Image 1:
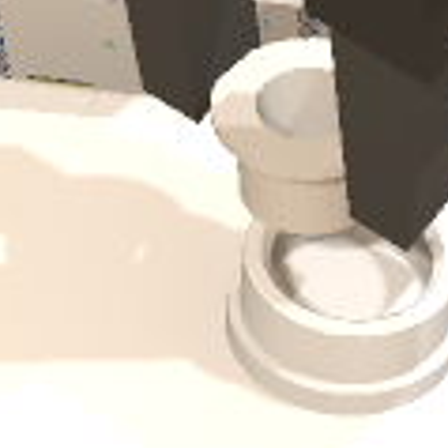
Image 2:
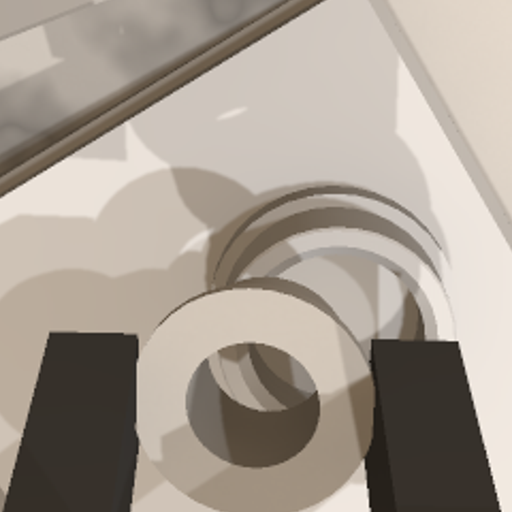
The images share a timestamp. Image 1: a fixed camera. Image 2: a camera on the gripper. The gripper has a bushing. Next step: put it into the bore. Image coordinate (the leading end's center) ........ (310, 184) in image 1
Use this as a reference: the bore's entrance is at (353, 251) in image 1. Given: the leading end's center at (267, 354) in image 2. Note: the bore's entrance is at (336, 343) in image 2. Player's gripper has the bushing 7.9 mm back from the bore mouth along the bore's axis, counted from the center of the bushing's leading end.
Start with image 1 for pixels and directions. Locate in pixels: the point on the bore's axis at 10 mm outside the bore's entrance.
(358, 208)
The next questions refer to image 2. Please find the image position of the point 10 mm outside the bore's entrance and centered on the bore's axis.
(340, 369)
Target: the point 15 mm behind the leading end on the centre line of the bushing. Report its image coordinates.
(254, 398)
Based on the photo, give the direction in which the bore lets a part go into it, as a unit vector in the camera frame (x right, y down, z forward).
[0.00, -0.27, 0.96]
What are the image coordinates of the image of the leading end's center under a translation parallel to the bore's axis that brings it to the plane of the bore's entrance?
(268, 335)
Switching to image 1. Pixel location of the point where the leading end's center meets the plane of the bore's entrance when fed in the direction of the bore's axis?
(306, 218)
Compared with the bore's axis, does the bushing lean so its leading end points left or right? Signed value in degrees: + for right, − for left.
4.6
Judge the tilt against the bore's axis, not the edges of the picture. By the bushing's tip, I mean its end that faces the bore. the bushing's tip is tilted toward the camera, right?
yes
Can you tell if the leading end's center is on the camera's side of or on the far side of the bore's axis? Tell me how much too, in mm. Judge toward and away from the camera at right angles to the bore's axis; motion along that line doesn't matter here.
far side, 6 mm
